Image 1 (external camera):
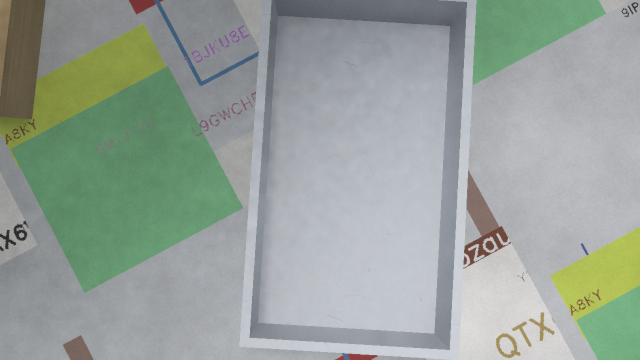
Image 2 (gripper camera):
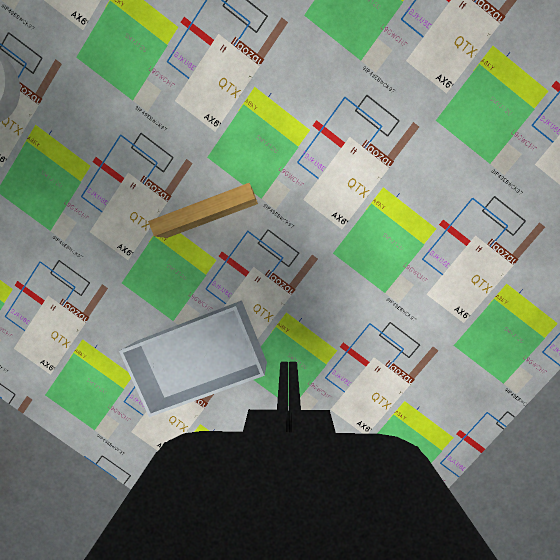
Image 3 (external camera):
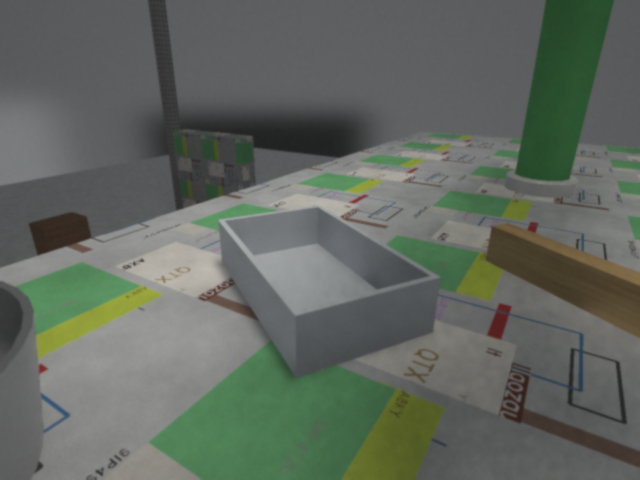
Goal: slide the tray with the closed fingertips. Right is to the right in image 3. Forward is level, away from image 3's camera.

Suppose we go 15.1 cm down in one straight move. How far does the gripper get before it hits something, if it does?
All the way
